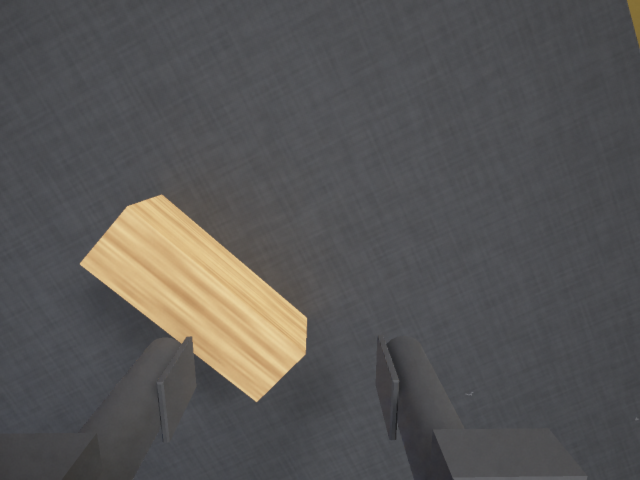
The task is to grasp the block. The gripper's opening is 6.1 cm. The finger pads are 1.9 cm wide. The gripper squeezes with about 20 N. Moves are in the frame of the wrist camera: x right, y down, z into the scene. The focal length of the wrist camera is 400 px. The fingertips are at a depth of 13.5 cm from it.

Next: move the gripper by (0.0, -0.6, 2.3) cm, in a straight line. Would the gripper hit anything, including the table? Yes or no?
Yes
